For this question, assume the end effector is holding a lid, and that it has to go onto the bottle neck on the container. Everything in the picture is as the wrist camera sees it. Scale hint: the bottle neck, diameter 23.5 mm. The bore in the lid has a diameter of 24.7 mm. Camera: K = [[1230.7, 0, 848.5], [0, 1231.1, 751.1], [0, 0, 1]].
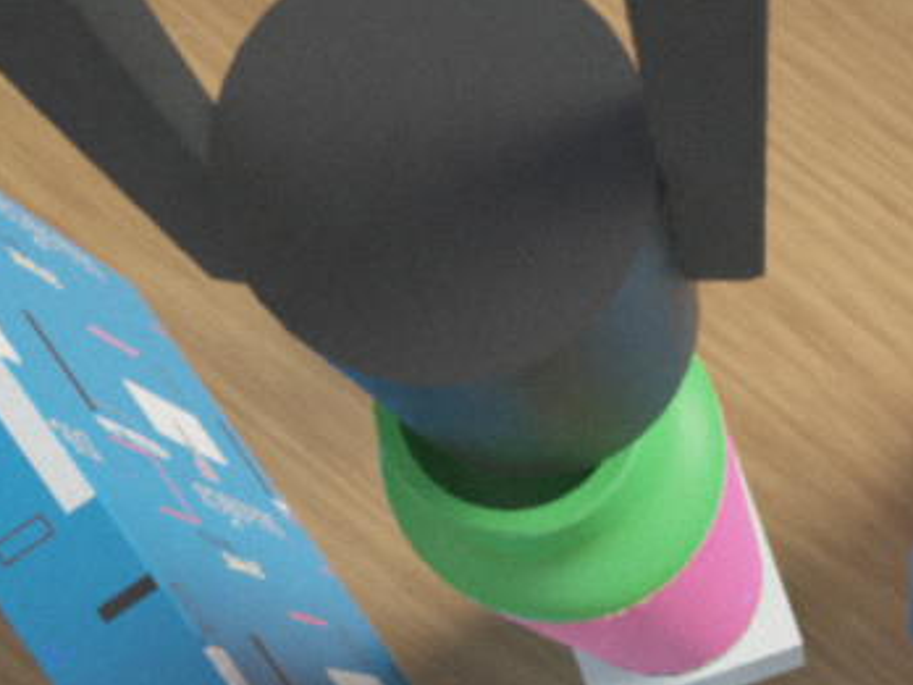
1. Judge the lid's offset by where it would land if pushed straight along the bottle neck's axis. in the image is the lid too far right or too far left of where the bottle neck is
too far right

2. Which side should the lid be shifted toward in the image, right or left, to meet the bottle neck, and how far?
Left, 2.0 mm

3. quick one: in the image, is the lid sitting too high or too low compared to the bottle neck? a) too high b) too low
a

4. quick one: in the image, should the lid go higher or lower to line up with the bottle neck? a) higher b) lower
b
